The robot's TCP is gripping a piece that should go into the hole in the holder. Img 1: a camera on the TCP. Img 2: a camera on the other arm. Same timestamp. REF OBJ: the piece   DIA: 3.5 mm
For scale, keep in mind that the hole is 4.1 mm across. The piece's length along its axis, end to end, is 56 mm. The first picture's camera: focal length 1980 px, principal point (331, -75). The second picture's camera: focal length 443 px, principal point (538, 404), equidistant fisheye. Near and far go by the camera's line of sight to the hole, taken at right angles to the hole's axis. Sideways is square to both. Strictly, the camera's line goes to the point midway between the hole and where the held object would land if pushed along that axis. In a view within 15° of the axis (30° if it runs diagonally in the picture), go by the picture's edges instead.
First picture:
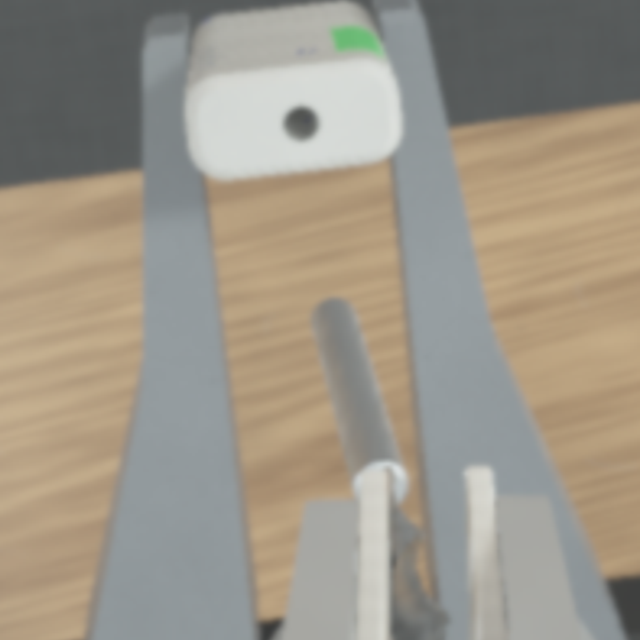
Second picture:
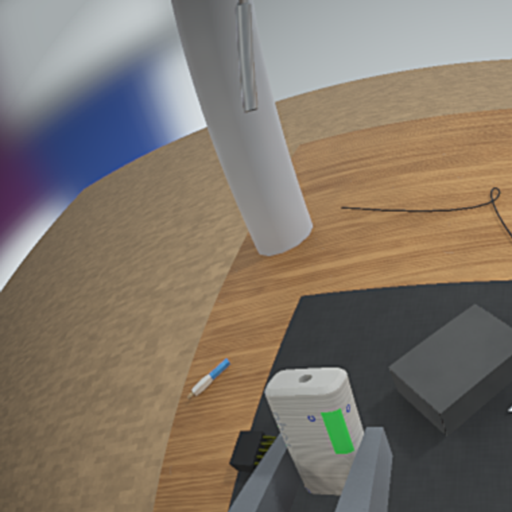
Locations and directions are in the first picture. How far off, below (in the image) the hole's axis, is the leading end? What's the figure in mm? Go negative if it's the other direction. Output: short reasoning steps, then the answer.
Leading end at (333, 316), hole at (301, 123)
Gap along the axis ≈ 68.3 mm
Pushed straight in, it lands at (301, 112)
Its miss has a component of 11.3 px up in the image
Scale that way ≈ 8.83 px/mm
Offset = 11.3 / 8.83 = 1.3 mm
Final answer: -1.3
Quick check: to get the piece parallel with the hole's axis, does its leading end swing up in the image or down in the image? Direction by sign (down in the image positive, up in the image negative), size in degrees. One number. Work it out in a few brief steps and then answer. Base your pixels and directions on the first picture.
Leading end at (333, 316)
30 mm back along its center line: (392, 528)
If it were straight, that would be at (357, 478)
The difference has a component of 52.8 px down in the image
At about 15.47 px/mm, that's 52.8 / 15.47 = 3.4 mm
Its rear end leans asin(3.4 / 30) = 7° that way, so its leading end points up in the image
Final answer: +7
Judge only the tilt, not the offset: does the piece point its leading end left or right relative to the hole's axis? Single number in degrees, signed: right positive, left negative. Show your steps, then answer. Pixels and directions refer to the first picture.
Leading end at (333, 316)
30 mm back along its center line: (392, 528)
If it were straight, that would be at (357, 478)
The difference has a component of 35.4 px right
At about 16.31 px/mm, that's 35.4 / 16.31 = 2.2 mm
Its rear end leans asin(2.2 / 30) = 4° that way, so its leading end points left
Final answer: -4
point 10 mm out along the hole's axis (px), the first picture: (304, 145)
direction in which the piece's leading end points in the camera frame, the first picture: [-0.12, -0.25, 0.96]
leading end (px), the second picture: (251, 111)
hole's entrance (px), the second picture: (305, 378)
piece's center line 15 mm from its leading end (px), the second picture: (245, 47)
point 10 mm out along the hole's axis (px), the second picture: (294, 345)
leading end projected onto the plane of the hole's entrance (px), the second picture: (307, 375)
